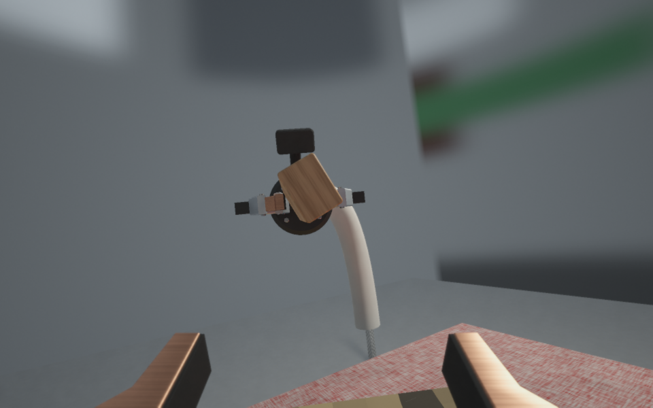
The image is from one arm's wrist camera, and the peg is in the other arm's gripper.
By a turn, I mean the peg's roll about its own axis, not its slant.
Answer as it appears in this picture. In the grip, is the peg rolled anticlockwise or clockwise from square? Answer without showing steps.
Anticlockwise
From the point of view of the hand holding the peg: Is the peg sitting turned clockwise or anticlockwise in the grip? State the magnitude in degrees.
Clockwise, 26°
